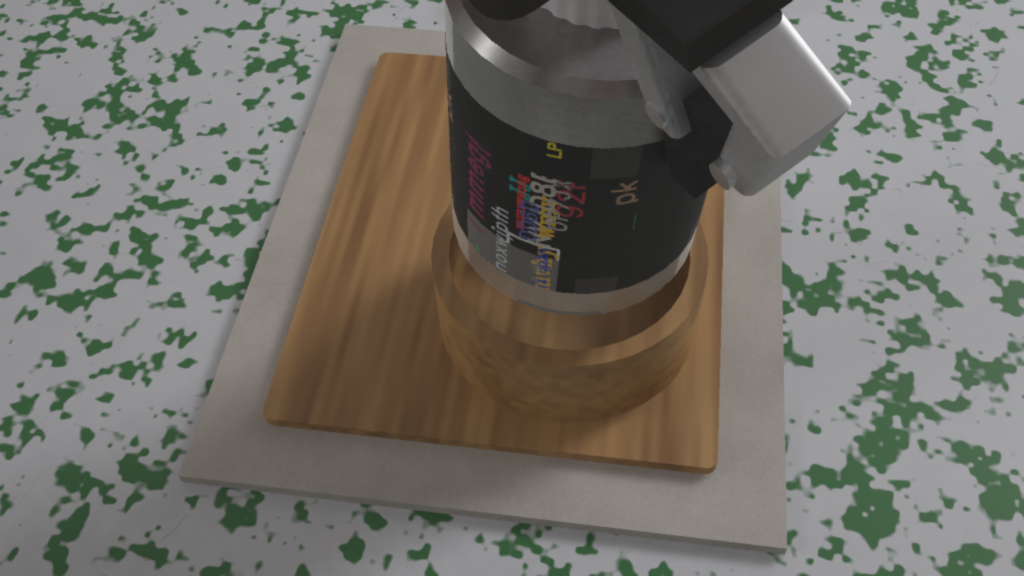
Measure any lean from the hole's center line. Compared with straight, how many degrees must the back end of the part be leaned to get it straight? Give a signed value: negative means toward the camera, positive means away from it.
+4°

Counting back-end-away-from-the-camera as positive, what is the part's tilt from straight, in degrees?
-4 degrees

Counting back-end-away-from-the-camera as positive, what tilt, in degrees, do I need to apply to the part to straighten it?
4 degrees

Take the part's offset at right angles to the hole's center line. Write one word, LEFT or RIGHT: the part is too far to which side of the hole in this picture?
RIGHT

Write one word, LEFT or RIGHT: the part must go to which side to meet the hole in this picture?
LEFT

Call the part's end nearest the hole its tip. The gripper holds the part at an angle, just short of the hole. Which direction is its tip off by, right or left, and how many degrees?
Left, 3 degrees

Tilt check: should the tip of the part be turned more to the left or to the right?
right
